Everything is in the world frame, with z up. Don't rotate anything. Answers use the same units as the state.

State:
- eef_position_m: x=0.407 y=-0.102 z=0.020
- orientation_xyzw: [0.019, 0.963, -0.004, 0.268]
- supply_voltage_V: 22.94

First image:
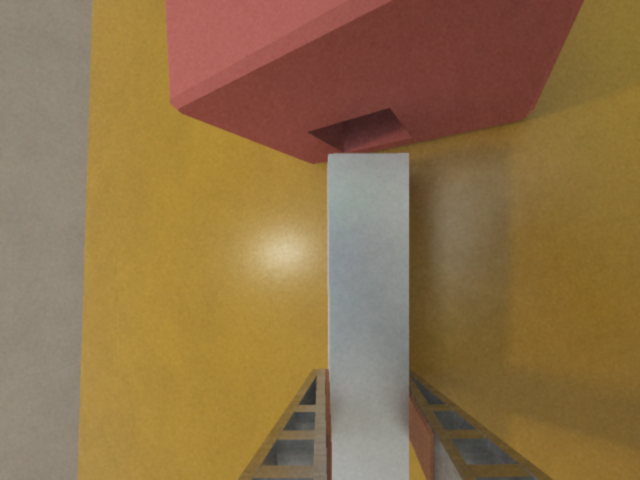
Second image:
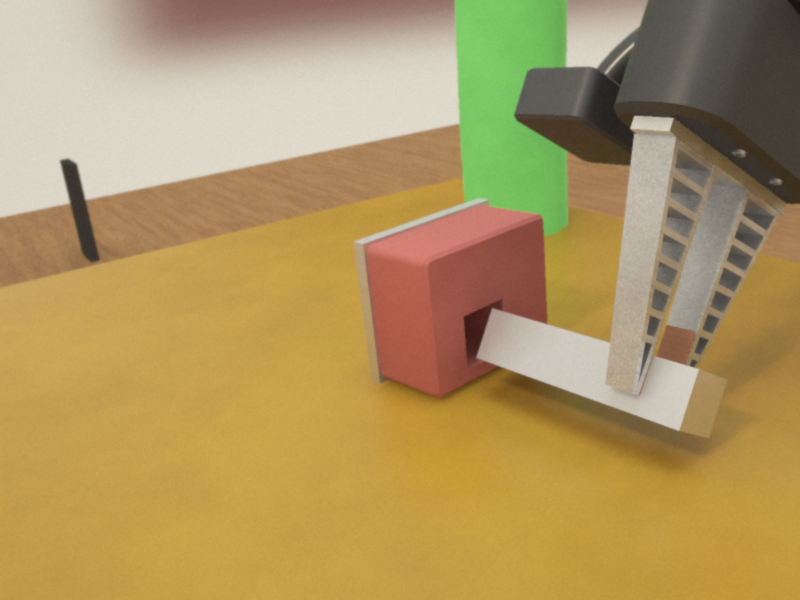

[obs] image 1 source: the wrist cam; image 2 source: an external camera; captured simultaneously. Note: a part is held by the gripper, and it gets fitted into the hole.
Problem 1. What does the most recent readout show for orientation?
[0.019, 0.963, -0.004, 0.268]
